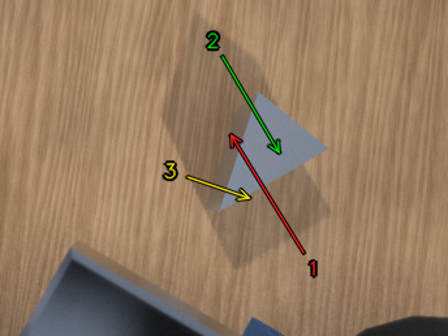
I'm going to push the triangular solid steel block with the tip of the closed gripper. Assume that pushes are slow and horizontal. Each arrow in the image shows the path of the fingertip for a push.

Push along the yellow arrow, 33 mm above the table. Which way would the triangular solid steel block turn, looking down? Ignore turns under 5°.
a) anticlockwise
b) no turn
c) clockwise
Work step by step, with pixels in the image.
The push goes from [187, 177] to [249, 198].
In the image, it goes mostly right.
The center of mass is at [257, 154]. Projected to the push's height, it's at [265, 151].
The push's line passes below the center of mass.
Pushing right, below the center of mass, turns it counterclockwise.
Answer: a
